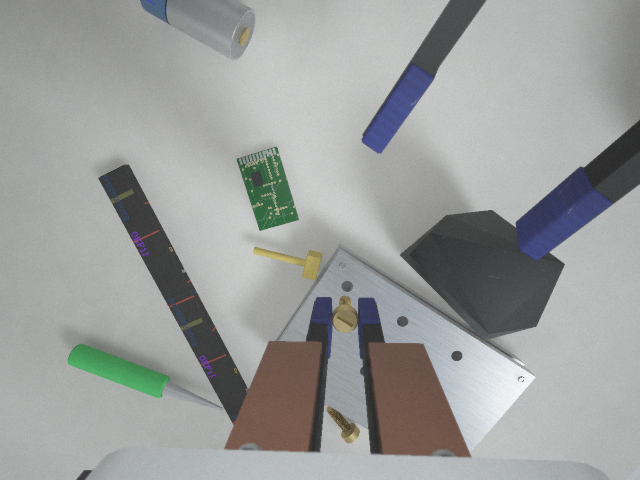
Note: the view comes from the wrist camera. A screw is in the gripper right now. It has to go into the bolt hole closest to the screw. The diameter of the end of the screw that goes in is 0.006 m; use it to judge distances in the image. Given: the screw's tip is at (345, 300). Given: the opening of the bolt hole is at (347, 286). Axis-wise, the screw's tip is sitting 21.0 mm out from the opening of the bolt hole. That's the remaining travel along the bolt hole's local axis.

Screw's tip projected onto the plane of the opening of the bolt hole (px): (345, 287)
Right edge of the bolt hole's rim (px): (352, 286)
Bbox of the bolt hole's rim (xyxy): [341, 280, 352, 291]

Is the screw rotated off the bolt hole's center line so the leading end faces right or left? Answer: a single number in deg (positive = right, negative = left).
0

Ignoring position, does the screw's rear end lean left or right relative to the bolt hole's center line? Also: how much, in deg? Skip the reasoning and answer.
0°
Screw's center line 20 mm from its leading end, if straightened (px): (345, 316)

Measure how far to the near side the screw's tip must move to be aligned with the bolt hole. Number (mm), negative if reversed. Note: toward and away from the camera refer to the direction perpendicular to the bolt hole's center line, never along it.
1
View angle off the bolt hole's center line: 18°
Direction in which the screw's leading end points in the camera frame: [0.06, -0.20, 0.98]
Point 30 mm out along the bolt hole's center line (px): (347, 306)
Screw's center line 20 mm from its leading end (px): (345, 316)
